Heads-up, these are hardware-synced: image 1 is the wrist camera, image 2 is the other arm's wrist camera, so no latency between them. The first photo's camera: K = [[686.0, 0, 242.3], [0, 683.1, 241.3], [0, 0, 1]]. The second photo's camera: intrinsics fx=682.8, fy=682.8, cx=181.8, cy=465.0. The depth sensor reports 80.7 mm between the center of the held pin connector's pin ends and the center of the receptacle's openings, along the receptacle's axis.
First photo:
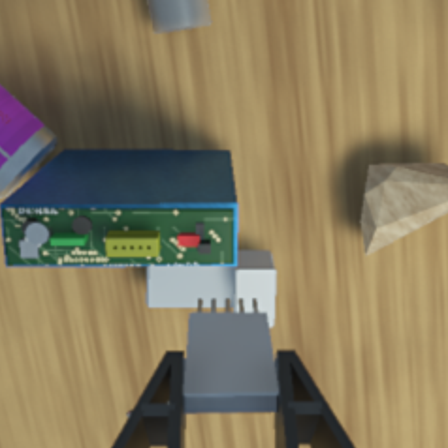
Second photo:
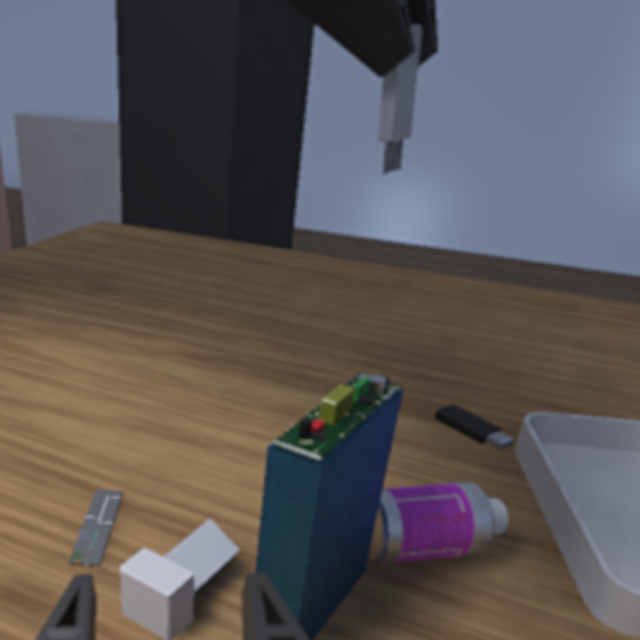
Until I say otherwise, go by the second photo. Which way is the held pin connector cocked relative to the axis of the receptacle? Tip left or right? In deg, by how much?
4.7° right
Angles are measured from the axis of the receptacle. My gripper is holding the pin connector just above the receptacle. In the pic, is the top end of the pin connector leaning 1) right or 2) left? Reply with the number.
2
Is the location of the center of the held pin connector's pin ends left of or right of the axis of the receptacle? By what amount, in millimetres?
5.2 mm right
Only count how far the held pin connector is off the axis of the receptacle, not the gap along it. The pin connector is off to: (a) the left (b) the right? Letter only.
b
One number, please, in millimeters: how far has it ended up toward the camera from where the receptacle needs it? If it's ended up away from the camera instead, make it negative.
+31.5 mm
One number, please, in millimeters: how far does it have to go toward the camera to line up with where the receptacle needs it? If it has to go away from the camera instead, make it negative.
-31.5 mm
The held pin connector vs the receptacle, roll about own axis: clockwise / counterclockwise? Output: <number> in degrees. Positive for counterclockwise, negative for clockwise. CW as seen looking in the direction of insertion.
0.0
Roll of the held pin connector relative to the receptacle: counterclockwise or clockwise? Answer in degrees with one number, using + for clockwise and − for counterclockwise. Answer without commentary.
0.0
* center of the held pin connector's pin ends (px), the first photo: (227, 300)
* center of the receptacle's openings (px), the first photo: (131, 247)
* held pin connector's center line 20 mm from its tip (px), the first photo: (229, 358)
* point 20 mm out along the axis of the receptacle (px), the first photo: (123, 270)
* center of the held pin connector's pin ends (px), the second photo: (391, 171)
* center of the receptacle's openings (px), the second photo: (338, 393)
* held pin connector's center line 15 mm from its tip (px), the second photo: (397, 107)
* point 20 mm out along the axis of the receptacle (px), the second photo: (346, 342)
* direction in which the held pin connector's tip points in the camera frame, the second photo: [0.05, 0.87, 0.49]
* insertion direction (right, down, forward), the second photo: [-0.02, 0.85, 0.53]
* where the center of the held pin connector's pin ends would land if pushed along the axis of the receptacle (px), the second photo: (347, 436)
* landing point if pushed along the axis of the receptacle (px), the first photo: (222, 196)
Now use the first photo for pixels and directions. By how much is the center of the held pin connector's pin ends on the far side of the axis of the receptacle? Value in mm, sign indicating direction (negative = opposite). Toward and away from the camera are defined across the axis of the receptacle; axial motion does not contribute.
-21.1
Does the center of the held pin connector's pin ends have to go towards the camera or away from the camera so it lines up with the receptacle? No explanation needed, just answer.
away
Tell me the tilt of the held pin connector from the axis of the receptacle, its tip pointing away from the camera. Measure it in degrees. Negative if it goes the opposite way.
-5.0
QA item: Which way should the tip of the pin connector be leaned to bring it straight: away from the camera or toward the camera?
The tip should be leaned 5.0° away from the camera.
